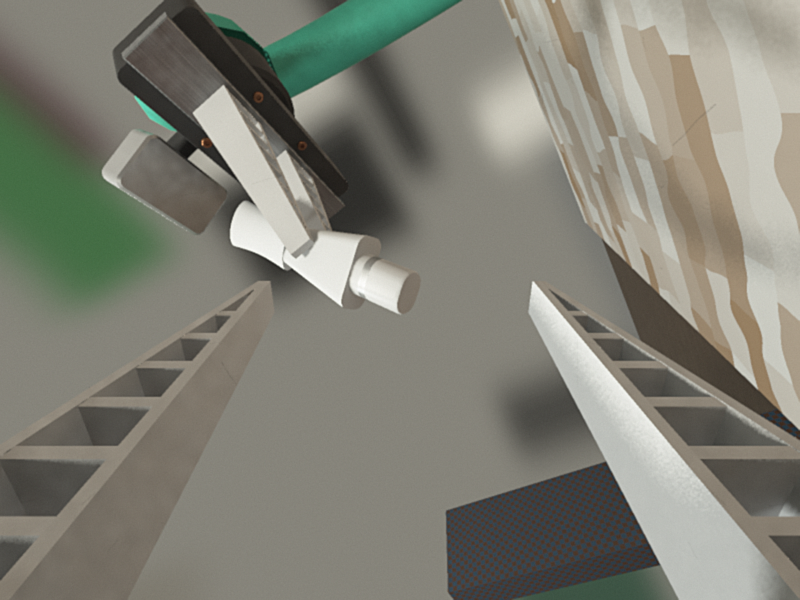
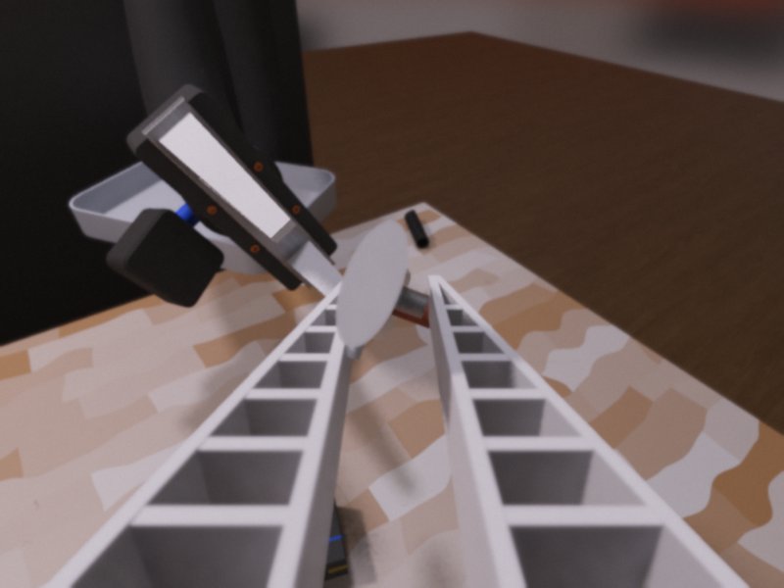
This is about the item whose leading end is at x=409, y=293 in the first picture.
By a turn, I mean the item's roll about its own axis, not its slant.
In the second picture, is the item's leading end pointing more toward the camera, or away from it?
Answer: away
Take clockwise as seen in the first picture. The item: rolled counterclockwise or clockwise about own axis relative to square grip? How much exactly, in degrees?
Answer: counterclockwise, 21°
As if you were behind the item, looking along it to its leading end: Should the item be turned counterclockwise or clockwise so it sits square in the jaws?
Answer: counterclockwise
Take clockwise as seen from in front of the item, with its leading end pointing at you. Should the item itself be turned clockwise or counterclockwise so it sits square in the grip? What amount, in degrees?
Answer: clockwise, 21°
